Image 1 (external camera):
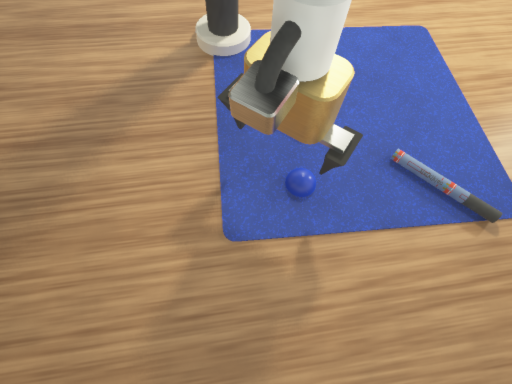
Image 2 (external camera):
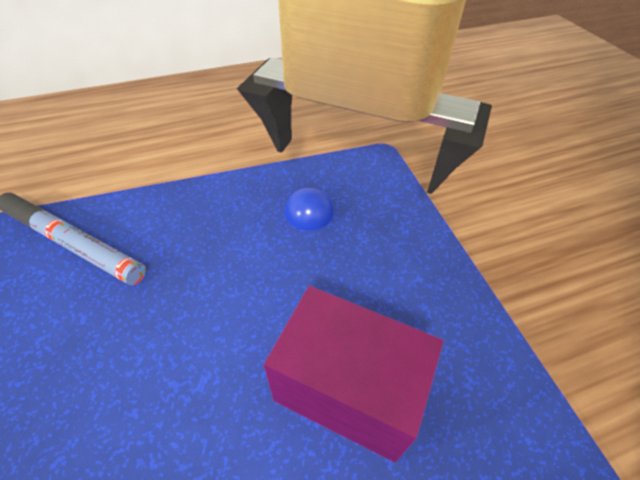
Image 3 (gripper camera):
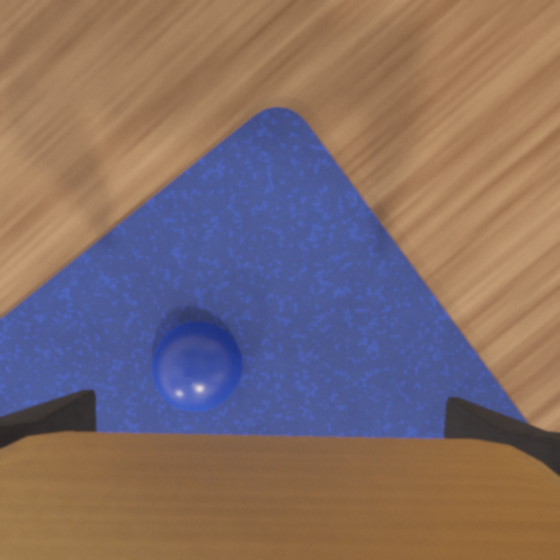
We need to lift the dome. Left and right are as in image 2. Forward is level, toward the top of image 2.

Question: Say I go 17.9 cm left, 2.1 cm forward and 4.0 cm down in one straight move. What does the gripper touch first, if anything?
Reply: Nothing
